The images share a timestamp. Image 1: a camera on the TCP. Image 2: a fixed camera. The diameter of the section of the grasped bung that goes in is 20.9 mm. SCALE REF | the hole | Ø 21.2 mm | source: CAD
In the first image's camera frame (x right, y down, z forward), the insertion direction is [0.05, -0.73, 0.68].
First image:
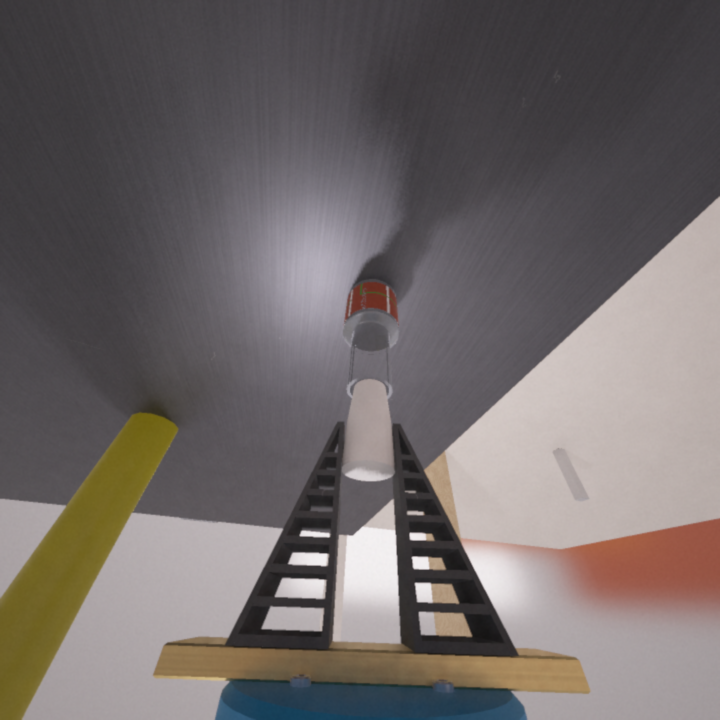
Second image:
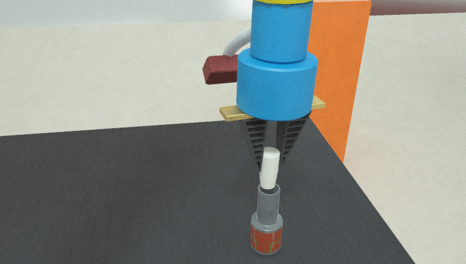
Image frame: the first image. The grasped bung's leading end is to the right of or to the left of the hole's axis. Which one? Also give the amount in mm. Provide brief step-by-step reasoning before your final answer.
Tip at (369, 389), hole at (369, 391)
Gap along the axis ≈ 1.9 mm
Pushed straight in, it lands at (369, 386)
Its miss has a component of 0.4 px to the right
Scale that way ≈ 1.87 px/mm
Offset = 0.4 / 1.87 = 0.2 mm
Answer: 0.2 mm right
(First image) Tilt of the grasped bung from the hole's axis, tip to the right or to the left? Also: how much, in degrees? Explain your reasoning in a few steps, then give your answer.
Tip at (369, 389)
30 mm back along its center line: (368, 442)
If it were straight, that would be at (368, 442)
The difference has a component of 0.0 px to the right
At about 2.24 px/mm, that's 0.0 / 2.24 = 0.0 mm
Its back end leans asin(0.0 / 30) = 0° that way
Answer: 0 degrees
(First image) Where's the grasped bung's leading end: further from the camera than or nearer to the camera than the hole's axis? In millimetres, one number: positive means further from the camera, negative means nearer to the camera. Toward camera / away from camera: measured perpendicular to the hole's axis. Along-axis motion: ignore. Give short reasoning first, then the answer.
The first image: tip at (369, 389), hole at (369, 391)
The second image: tip at (267, 184), hole at (269, 188)
Let g be the gap along the axis, d the offset away from the first image's camera, and s the offset to the right in the first image
s ≈ 0.2 mm
In the first image it looks -1.0 mm out along the axis: 0.8 g + 0.6 d = -1.0
In the second image it looks 3.8 mm out along the axis: 0.79 g - 0.54 d + 0.3 s = 3.8
Solving: g = 1.9 mm, d = -4.2 mm
Answer: -4.2
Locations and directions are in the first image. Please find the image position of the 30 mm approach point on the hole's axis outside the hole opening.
(368, 442)
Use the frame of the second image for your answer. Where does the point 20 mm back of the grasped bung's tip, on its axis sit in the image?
(268, 170)
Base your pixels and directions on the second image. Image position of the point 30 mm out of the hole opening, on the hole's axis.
(270, 165)
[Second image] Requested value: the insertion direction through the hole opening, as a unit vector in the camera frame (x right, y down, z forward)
[0.00, 0.87, 0.49]
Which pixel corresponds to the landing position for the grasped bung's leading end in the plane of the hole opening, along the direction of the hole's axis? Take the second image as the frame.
(267, 186)
